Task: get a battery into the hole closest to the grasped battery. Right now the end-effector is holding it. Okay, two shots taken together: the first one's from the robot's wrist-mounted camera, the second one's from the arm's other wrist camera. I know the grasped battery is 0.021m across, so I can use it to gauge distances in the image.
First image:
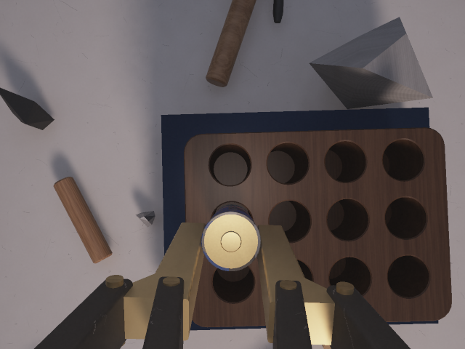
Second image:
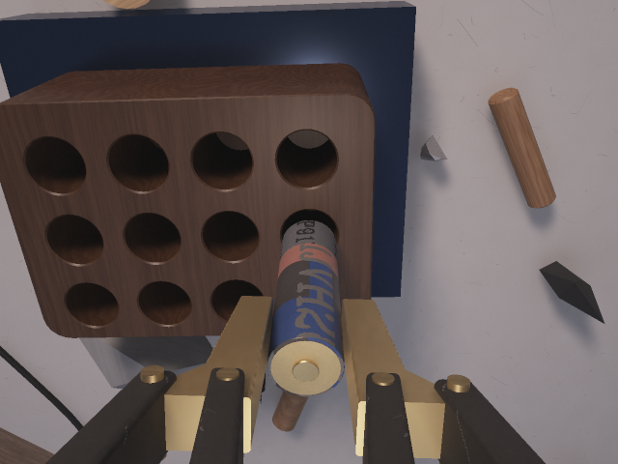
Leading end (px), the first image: (231, 224)
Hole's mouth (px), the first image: (231, 222)
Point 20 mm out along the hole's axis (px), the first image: (231, 226)
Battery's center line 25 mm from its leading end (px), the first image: (231, 229)
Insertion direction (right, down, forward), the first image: [0.00, 0.03, 1.00]
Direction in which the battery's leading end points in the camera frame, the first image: [0.00, 0.04, 1.00]
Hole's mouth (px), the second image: (309, 235)
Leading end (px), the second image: (309, 244)
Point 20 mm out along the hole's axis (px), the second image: (308, 261)
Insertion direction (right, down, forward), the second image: [0.02, -0.46, 0.89]
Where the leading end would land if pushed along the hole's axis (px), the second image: (309, 235)
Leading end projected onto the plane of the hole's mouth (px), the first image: (231, 223)
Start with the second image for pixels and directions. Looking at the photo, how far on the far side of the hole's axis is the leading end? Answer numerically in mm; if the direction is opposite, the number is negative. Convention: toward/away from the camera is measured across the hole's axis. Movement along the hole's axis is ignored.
-0.2
